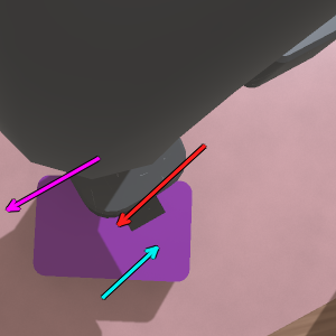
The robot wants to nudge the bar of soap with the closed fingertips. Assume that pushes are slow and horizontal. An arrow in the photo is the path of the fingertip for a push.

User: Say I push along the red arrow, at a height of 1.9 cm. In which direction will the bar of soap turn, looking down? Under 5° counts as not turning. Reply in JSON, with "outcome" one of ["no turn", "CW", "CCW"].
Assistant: {"outcome": "CW"}
